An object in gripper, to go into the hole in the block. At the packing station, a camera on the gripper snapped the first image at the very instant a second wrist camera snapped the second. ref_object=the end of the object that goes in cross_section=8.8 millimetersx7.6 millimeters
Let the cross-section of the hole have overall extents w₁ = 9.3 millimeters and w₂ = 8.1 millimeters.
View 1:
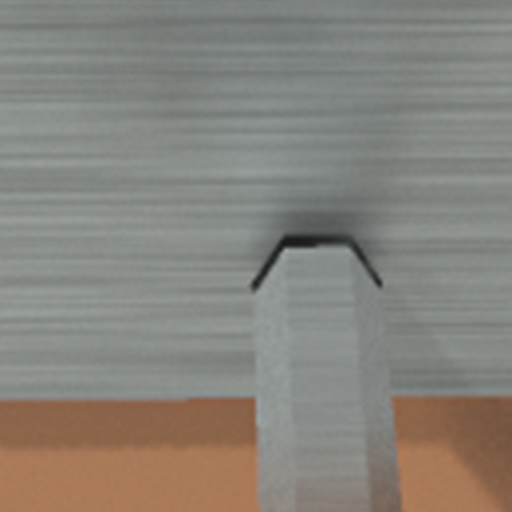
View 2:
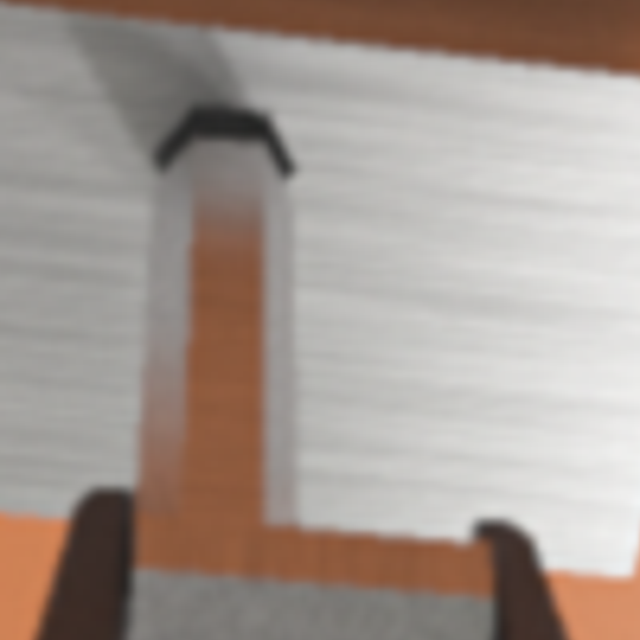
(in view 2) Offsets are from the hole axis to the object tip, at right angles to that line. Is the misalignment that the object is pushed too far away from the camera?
Yes
